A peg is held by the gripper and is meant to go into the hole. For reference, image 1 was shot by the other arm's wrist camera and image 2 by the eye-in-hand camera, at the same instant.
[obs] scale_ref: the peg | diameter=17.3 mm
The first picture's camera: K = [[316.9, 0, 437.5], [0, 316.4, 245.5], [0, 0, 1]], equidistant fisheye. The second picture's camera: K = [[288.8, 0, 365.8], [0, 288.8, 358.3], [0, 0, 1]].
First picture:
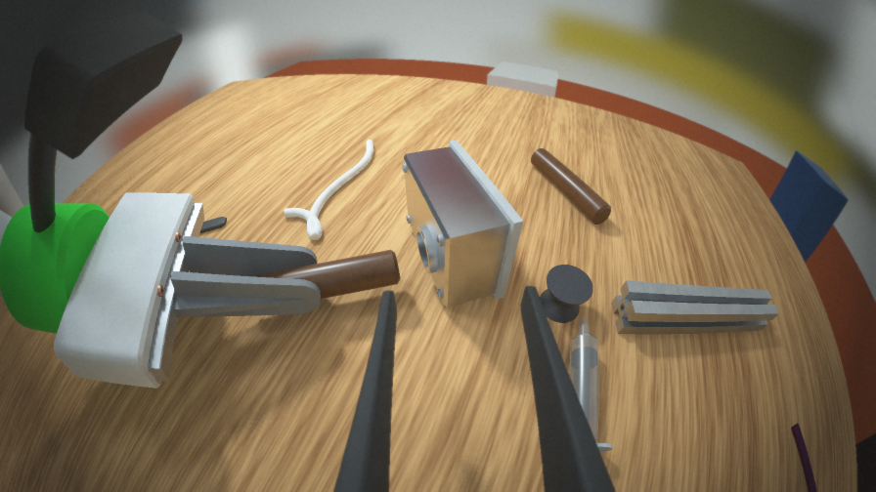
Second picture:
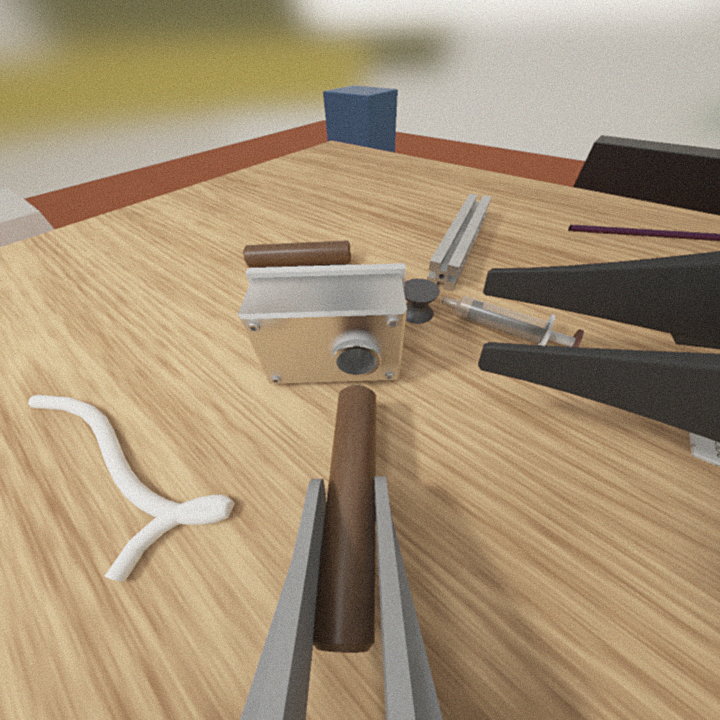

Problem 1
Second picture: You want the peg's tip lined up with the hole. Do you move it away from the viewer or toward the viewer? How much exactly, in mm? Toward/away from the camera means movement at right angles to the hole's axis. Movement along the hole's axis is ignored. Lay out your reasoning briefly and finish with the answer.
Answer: The second picture: tip at (357, 393), hole at (356, 362)
The first picture: tip at (397, 266), hole at (422, 250)
Let g be the gap along the axis, d the offset away from the second picture's camera, and s the offset to the right in the second picture
s ≈ 0.5 mm
In the second picture it looks 14.2 mm out along the axis: 0.76 g + 0.65 d = 14.2
In the first picture it looks 13.8 mm out along the axis: 0.98 g + 0.13 d - 0.11 s = 13.8
Solving: g = 13.3 mm, d = 6.3 mm
So: 6.3 mm toward
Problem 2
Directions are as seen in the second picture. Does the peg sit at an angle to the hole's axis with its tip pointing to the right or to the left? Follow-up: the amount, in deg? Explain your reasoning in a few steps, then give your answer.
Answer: Tip at (357, 393)
50 mm back along its center line: (350, 516)
If it were straight, that would be at (358, 516)
The difference has a component of 8.5 px to the left
At about 2.94 px/mm, that's 8.5 / 2.94 = 2.9 mm
Its rear end leans asin(2.9 / 50) = 3° that way, so its tip points to the right
So: 3 deg right
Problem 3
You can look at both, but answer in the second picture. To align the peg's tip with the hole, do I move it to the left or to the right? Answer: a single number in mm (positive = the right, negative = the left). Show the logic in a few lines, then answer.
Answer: Tip at (357, 393), hole at (356, 362)
Gap along the axis ≈ 13.2 mm
Pushed straight in, it lands at (357, 371)
Its miss has a component of 1.1 px to the right
Scale that way ≈ 2.1 px/mm
Offset = 1.1 / 2.1 = 0.5 mm
So: -0.5
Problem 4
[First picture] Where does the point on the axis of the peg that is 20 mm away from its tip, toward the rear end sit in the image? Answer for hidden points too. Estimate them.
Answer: (357, 273)
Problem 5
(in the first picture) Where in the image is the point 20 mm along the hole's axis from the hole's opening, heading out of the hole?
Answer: (382, 260)
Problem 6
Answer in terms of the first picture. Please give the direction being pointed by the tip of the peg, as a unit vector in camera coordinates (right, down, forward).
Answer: [0.96, -0.19, 0.19]
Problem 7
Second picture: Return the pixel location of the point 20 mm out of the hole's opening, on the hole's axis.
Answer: (356, 398)
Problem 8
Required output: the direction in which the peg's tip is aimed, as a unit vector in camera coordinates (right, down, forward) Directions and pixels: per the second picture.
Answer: [0.03, -0.75, 0.66]
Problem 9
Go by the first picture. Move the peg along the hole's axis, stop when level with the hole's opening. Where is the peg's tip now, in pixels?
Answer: (423, 259)
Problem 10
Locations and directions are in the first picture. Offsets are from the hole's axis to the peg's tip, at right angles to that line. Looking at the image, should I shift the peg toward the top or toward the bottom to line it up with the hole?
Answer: Shift it toward the top of the image.
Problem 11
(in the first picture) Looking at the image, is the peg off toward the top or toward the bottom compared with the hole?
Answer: It's off toward the bottom of the image.
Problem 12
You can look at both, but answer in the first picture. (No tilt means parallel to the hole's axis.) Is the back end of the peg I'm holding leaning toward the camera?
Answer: No.
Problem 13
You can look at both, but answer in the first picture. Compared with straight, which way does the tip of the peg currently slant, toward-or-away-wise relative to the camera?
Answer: Toward the camera
